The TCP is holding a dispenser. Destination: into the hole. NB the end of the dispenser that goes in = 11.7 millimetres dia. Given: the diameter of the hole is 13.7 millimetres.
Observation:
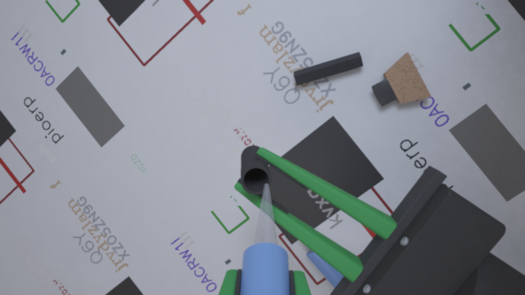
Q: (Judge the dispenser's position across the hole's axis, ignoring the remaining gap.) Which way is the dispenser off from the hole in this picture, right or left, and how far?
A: Right, 5.0 mm

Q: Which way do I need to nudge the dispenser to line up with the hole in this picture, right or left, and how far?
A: Left, 5.0 mm

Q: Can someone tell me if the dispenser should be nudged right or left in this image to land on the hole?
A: It should be nudged left.

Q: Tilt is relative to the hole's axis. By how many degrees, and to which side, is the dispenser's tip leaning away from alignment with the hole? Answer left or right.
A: 8 degrees, right

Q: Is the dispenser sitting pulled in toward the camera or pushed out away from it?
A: Pushed out away from the camera, 1.5 mm.

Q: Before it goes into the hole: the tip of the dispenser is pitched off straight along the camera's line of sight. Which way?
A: Toward the lens

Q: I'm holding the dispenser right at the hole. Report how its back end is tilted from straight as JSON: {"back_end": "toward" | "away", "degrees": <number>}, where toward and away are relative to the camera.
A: {"back_end": "away", "degrees": 24}
